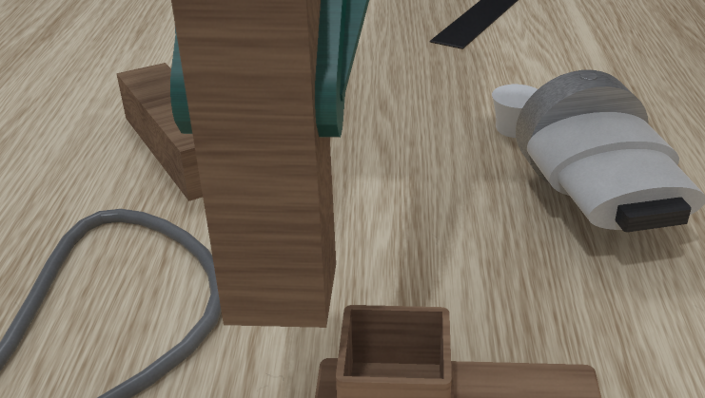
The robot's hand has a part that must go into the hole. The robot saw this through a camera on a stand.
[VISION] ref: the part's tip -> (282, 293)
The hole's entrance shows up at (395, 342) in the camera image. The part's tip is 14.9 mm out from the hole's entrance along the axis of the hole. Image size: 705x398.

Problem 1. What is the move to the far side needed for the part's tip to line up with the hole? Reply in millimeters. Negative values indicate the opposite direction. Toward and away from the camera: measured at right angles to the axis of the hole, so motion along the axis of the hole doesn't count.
-5

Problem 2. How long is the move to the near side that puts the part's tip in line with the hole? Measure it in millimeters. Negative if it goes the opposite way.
+5

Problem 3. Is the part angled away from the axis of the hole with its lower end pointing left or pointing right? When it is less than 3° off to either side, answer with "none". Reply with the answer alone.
none

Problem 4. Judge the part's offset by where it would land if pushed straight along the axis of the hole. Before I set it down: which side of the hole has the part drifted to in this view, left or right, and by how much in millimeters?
Left, 29 millimeters

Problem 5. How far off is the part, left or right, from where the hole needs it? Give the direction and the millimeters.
29 mm left

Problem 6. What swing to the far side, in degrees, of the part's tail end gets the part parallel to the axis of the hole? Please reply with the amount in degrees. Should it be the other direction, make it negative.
0

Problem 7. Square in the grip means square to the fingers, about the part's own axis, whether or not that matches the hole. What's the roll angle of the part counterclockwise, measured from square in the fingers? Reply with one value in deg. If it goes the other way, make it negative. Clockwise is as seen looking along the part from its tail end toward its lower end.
0

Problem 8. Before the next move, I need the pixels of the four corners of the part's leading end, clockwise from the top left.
(242, 261), (336, 263), (326, 327), (223, 325)

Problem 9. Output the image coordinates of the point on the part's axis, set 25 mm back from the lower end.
(274, 212)

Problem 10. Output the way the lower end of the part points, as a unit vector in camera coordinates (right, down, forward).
[-0.01, 0.81, 0.58]

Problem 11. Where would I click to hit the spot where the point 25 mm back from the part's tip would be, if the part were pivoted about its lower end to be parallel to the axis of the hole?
(274, 213)

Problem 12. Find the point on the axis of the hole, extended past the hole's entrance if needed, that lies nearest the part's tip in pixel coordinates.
(395, 299)

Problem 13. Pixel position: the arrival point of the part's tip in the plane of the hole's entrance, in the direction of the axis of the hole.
(286, 335)
